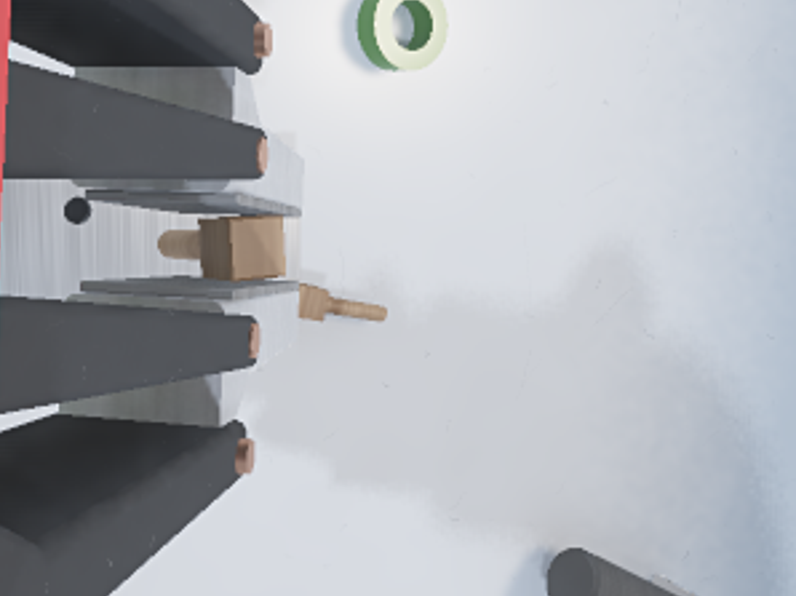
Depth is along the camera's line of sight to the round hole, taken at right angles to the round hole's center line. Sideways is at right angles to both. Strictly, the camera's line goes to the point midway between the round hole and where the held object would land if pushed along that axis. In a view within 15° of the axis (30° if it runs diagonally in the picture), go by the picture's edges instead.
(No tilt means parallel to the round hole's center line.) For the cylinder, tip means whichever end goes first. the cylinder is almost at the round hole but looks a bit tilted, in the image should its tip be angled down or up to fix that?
its tip should be angled up.
